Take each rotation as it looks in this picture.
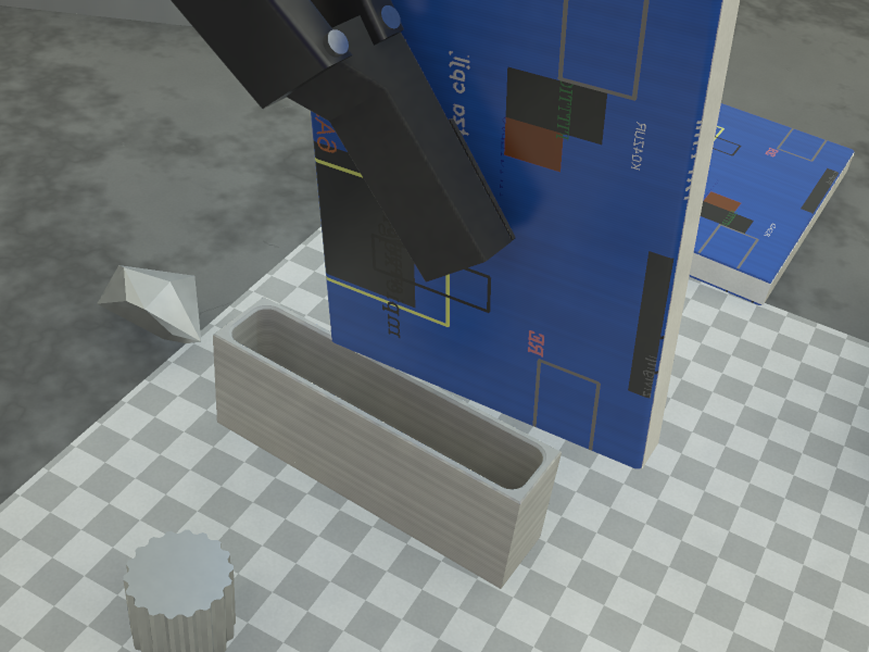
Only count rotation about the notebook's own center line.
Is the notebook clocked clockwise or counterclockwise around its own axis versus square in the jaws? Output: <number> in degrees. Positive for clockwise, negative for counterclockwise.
-5
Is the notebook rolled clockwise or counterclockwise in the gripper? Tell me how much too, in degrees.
5° counterclockwise
